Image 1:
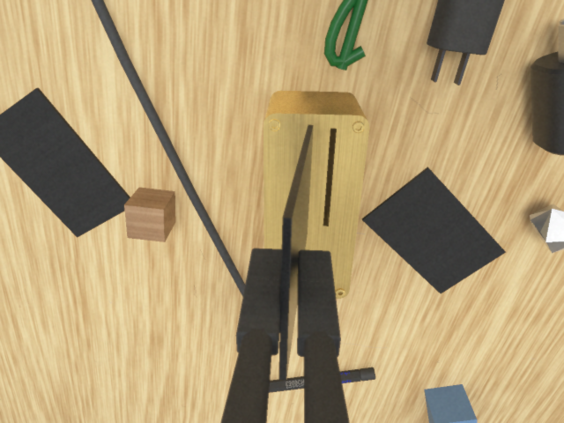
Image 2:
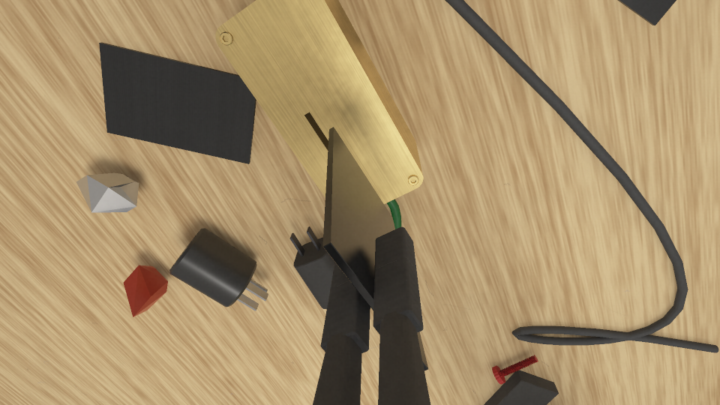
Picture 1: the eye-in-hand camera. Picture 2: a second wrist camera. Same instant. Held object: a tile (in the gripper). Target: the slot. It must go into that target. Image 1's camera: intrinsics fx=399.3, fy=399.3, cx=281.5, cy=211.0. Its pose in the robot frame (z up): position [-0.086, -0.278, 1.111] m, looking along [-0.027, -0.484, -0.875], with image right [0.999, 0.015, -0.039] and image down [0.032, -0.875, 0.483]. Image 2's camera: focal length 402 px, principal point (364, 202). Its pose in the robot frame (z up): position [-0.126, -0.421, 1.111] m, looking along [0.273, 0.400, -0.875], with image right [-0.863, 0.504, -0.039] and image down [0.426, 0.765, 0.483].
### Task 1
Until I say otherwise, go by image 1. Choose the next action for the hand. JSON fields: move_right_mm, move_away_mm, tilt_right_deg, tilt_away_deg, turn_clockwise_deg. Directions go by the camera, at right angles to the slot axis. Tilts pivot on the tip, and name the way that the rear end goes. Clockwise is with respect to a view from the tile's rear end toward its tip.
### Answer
{"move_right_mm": 10.6, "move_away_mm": 8.7, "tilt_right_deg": 5, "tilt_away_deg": 3, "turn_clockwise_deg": 0}
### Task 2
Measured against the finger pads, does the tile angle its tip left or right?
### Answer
right
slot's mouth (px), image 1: (329, 180)
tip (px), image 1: (307, 182)
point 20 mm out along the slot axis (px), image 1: (332, 198)
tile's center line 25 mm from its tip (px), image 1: (303, 205)
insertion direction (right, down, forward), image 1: [0.04, -0.48, 0.87]
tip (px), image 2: (362, 175)
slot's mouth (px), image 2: (337, 159)
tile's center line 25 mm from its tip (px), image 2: (366, 201)
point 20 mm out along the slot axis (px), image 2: (333, 176)
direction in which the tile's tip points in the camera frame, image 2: [-0.06, -0.48, 0.88]
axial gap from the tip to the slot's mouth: 18.5 mm
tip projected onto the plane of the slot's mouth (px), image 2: (364, 160)
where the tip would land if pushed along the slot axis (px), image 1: (307, 167)
